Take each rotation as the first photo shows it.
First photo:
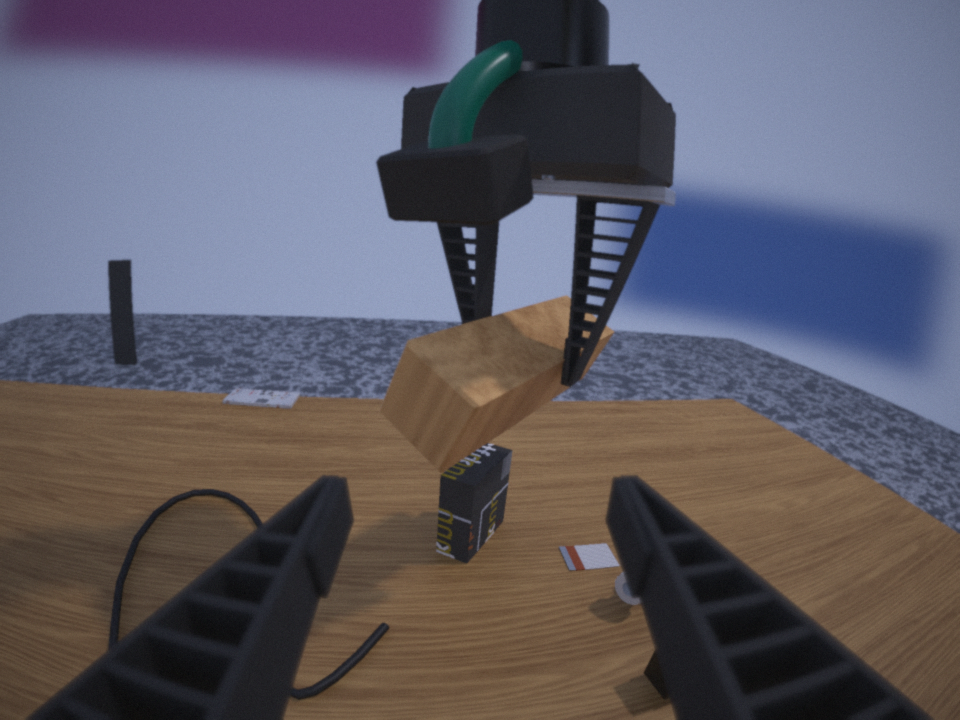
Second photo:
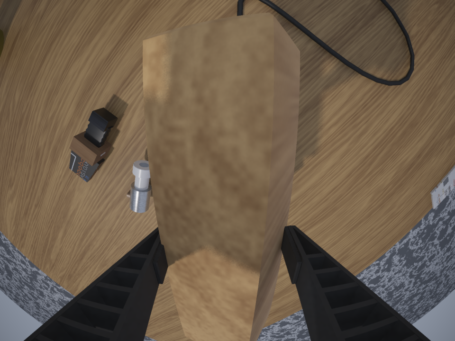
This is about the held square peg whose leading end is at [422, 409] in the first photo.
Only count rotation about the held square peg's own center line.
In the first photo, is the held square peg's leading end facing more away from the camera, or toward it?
Toward
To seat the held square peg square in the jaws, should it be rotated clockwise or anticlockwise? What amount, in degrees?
26 deg anticlockwise
